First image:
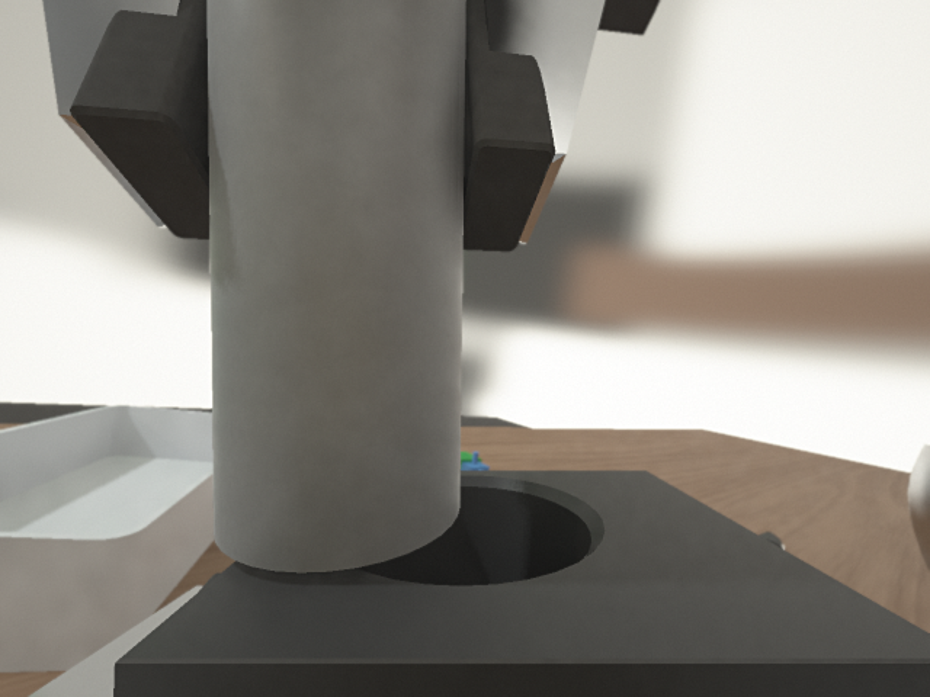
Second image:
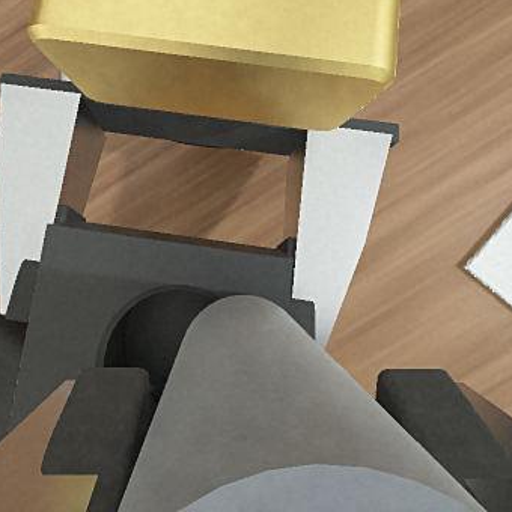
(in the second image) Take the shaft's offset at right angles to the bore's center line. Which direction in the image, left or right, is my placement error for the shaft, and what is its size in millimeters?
Right, 14.6 mm
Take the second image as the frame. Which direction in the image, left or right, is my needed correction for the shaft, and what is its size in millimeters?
Left, 14.6 mm
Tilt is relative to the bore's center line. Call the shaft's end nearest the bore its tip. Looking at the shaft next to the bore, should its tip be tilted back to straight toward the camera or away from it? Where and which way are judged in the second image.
Its tip should be tilted back toward the camera.
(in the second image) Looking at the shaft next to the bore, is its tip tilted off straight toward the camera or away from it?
Its tip is tilted off away from the camera.
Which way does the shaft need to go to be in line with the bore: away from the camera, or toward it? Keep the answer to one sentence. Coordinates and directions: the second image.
It needs to go away from the camera.
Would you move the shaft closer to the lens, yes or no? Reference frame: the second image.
No
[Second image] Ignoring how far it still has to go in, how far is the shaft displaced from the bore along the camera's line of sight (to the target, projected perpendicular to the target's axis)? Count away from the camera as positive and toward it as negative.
-2.8 mm
